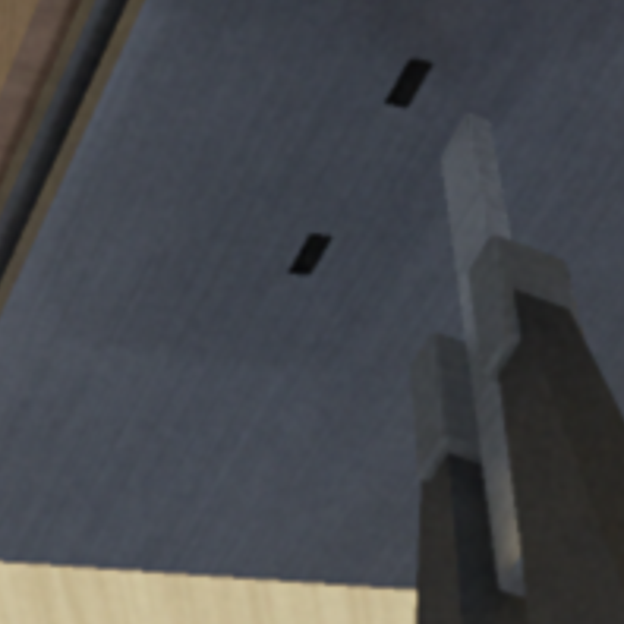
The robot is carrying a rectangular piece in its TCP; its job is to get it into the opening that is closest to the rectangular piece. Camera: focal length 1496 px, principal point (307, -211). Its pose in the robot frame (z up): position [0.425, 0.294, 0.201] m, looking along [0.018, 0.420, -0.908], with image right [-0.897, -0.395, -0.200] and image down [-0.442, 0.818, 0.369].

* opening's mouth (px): (408, 83)
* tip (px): (464, 140)
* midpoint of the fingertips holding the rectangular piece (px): (486, 314)
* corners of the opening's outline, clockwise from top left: (409, 56), (435, 62), (407, 109), (382, 104)
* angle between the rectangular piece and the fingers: 0 deg
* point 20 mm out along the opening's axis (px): (453, 208)
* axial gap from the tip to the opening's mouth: 7.5 mm
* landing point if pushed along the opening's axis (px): (448, 96)
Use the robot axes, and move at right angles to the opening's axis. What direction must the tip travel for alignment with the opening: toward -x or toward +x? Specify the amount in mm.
+x, 5.3 mm
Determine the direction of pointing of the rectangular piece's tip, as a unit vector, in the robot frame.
[0.19, 0.08, -0.98]
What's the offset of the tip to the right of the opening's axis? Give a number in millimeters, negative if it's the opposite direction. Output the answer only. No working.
3.9
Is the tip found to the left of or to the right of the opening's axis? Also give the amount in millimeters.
right, 3.9 mm
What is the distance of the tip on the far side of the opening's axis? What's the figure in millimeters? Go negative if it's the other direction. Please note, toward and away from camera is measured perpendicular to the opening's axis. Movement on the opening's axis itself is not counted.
4.3
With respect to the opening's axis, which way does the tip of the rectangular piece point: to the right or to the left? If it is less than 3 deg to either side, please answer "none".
right
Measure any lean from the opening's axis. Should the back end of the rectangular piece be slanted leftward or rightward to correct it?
It should be slanted rightward.
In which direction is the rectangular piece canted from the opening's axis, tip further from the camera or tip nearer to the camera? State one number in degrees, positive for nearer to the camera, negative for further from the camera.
-12
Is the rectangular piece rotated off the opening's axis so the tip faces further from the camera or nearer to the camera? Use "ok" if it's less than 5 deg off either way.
further
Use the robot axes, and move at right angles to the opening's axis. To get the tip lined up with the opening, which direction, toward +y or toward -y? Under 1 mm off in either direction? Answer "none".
none
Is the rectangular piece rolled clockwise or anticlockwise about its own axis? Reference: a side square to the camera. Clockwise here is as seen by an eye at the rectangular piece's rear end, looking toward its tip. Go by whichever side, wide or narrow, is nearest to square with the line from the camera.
clockwise
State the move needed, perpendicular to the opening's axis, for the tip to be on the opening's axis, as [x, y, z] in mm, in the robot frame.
[5.3, -0.7, 2.4]
